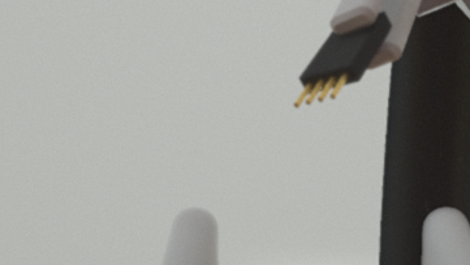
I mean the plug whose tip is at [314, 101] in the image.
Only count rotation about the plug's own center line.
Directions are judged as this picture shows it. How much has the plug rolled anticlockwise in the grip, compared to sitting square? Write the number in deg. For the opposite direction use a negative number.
-5
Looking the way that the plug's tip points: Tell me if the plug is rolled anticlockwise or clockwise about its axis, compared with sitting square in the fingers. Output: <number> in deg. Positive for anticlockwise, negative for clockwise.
5
